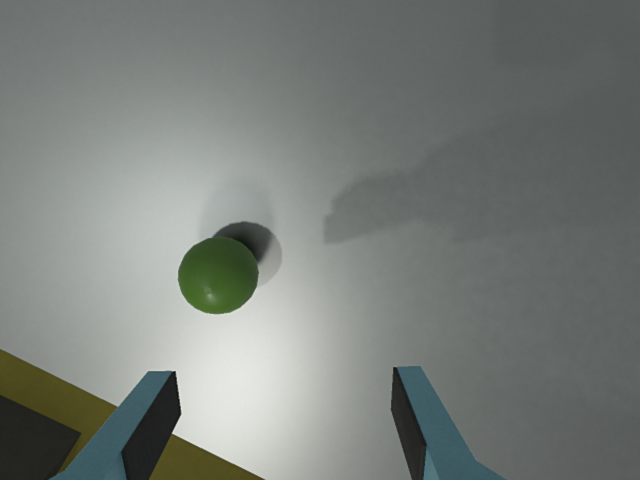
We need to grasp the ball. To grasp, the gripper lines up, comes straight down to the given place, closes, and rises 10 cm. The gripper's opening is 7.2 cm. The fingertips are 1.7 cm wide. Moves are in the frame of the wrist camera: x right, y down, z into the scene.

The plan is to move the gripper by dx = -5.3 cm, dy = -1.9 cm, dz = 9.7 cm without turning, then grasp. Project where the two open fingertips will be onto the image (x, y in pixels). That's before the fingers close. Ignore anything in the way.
(161, 291) and (275, 290)

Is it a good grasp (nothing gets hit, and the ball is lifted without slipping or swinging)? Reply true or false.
true

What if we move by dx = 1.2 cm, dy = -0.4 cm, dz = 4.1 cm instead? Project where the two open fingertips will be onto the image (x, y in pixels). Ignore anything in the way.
(243, 343) and (399, 341)

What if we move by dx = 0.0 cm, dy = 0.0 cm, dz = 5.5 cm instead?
(225, 342) and (368, 339)
